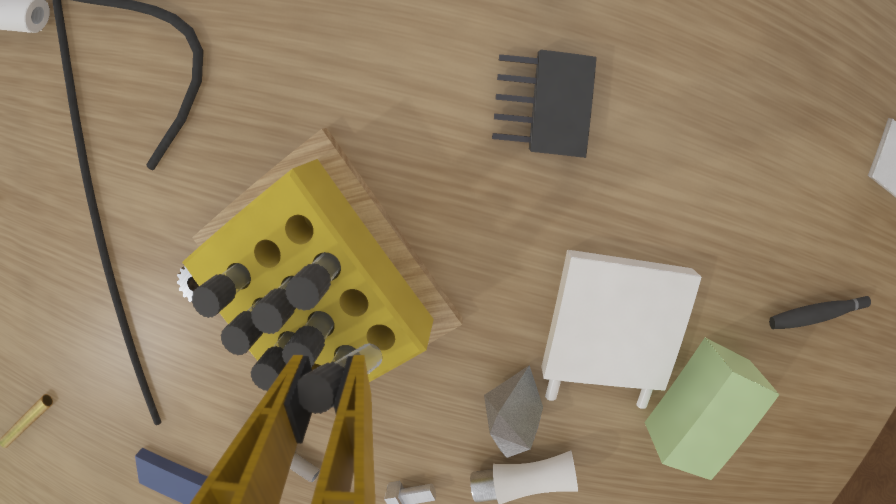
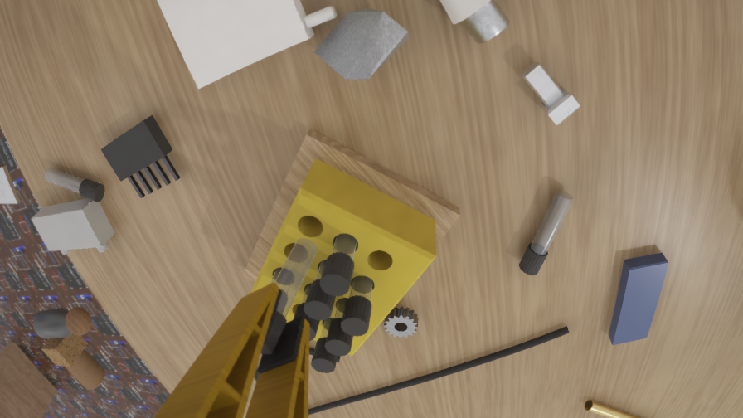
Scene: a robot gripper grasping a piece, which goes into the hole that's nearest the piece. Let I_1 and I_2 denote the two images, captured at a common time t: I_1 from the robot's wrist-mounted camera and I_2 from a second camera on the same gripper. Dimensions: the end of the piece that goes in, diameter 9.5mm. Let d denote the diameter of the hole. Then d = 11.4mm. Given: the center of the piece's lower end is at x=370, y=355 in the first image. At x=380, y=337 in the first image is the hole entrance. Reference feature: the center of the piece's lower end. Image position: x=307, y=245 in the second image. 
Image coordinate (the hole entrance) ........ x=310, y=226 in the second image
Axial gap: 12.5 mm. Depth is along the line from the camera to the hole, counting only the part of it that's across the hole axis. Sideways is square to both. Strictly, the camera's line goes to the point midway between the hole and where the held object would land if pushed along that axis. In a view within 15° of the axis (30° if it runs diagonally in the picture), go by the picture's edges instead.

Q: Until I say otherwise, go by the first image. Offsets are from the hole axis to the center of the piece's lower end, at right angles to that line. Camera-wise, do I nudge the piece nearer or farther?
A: nearer

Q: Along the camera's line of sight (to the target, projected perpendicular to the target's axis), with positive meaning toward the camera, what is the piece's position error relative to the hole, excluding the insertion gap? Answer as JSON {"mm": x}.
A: {"mm": -1.6}

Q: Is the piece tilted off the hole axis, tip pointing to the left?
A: No

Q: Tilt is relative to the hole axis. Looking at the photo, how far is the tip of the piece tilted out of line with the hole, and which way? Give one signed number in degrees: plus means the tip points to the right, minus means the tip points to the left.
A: 12.1°

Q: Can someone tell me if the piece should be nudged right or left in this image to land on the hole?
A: It should be nudged right.

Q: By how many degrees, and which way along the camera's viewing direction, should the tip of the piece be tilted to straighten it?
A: 11.7° toward the camera

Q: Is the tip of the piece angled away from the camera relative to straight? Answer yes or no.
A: yes
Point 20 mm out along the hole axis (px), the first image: x=369, y=363
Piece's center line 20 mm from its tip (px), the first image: x=351, y=369
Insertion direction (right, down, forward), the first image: [0.07, -0.30, 0.95]
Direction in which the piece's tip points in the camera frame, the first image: [0.18, -0.03, 0.98]
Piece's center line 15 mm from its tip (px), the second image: x=293, y=273
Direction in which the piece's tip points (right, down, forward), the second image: [0.29, -0.68, 0.67]
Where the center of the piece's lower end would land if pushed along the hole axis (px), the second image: x=314, y=228
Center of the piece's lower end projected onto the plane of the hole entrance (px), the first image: x=377, y=340
